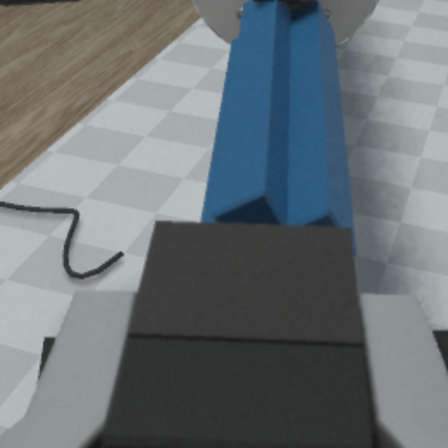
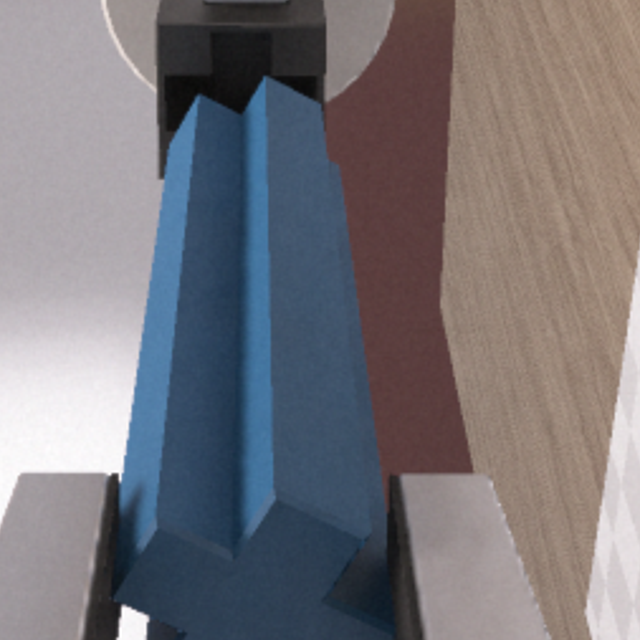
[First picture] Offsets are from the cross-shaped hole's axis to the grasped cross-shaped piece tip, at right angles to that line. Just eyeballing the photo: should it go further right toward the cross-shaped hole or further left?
It should go further left.

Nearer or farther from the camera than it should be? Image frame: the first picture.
farther
